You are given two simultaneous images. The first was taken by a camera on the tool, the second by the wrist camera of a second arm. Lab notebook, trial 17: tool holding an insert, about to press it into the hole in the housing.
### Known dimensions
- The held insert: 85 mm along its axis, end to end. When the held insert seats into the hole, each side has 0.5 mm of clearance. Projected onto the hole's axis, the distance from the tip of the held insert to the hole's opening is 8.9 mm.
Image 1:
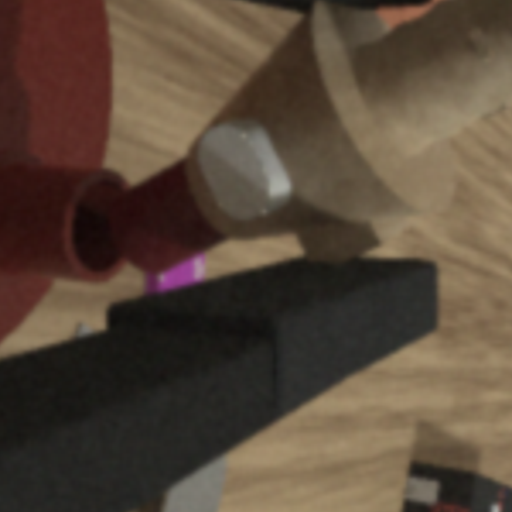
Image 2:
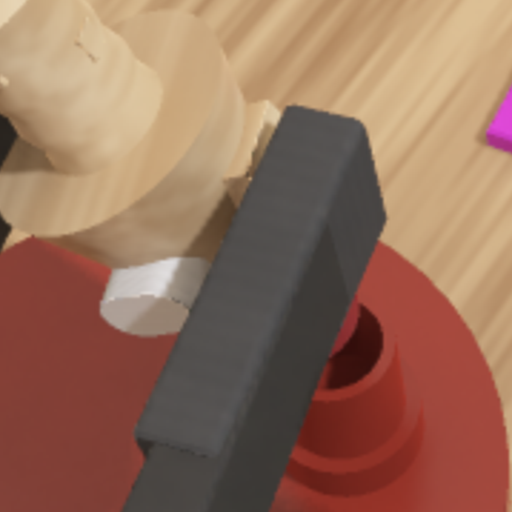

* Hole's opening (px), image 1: [103, 226]
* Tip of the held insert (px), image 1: [141, 233]
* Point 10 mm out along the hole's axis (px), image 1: [158, 230]
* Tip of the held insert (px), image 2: [317, 325]
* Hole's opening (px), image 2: [330, 343]
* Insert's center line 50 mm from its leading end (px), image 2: [66, 81]
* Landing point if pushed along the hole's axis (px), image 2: [325, 359]
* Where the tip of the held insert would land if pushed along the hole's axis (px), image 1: [91, 229]

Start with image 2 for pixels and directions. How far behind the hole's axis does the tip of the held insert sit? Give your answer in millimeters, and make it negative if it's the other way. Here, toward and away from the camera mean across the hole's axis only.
-2

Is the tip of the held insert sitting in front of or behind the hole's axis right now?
In front

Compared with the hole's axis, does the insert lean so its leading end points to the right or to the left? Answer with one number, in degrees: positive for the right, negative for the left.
24

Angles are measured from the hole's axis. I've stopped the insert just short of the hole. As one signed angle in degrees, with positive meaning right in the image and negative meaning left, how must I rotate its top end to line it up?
24°

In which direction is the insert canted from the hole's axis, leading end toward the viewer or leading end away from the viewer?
Toward

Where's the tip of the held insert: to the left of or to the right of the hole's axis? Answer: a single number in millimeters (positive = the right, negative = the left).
-1

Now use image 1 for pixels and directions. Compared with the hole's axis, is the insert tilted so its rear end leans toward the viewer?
Yes
